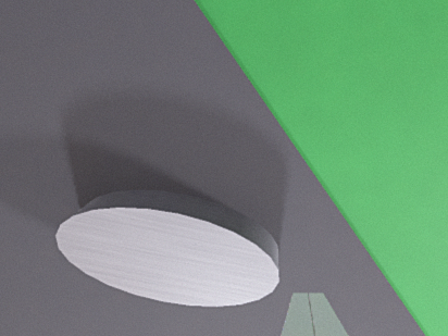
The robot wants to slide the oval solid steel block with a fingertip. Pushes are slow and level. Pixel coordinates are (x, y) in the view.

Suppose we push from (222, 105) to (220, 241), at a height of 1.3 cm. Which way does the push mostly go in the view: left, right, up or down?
down

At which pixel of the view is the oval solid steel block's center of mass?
(176, 246)

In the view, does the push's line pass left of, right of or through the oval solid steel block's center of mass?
Right of it

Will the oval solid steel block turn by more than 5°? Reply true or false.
true
